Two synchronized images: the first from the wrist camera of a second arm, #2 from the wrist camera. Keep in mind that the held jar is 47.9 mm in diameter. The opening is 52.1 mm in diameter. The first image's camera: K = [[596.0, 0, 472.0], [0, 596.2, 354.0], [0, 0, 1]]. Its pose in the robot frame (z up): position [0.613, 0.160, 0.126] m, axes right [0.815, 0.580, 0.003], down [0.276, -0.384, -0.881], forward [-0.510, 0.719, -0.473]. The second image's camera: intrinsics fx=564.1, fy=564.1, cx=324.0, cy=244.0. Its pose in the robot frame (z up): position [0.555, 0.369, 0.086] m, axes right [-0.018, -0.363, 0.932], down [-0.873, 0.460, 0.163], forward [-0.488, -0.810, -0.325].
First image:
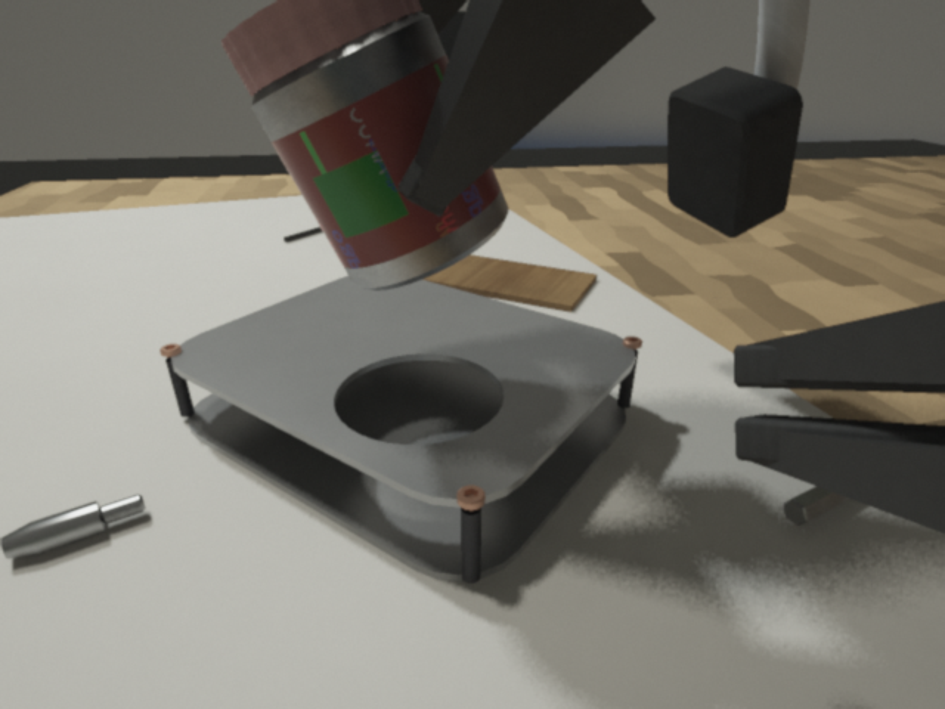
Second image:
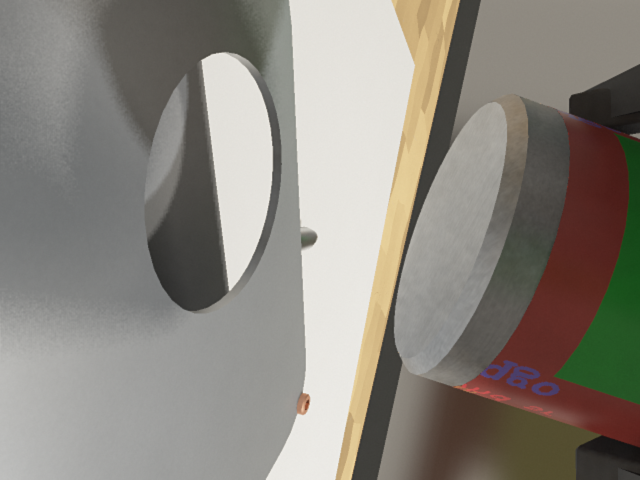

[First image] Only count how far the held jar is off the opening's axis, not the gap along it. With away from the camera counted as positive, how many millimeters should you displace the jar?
-4.2 mm

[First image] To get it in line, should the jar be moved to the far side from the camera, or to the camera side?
To the camera side, 4.2 mm.

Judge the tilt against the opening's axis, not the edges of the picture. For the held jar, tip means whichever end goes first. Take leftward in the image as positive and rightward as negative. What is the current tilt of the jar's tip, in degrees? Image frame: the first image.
-24°
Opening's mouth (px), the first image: [419, 393]
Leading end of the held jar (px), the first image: [432, 248]
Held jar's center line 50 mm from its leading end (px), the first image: [342, 66]
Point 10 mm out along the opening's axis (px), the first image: [418, 365]
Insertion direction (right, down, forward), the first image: [0.00, 0.88, 0.47]
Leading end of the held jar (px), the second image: [442, 230]
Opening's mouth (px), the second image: [227, 187]
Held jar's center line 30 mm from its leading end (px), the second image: [607, 286]
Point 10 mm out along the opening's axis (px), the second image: [271, 194]
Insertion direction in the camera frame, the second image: [-0.93, -0.16, 0.32]
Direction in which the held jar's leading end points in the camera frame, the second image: [-0.95, -0.32, -0.06]
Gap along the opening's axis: 44.9 mm
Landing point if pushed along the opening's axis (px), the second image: [208, 194]
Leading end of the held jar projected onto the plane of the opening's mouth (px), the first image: [436, 385]
